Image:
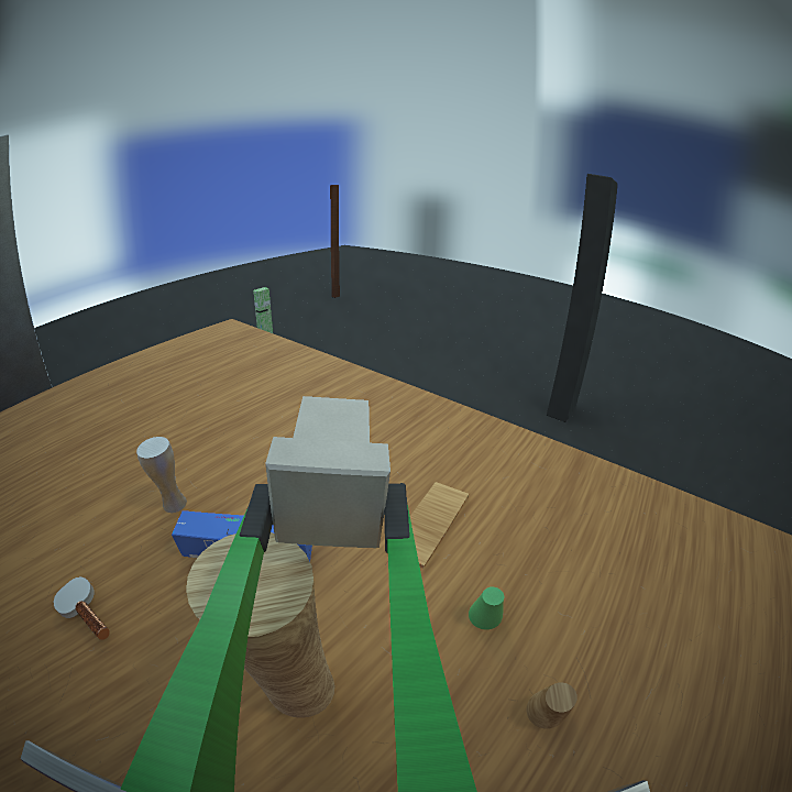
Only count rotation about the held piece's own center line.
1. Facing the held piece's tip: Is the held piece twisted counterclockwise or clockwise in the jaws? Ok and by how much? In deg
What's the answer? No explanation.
counterclockwise, 6.9°
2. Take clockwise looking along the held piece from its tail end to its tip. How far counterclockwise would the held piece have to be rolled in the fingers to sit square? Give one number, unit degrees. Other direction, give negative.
6.9
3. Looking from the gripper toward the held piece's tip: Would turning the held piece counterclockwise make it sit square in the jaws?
yes
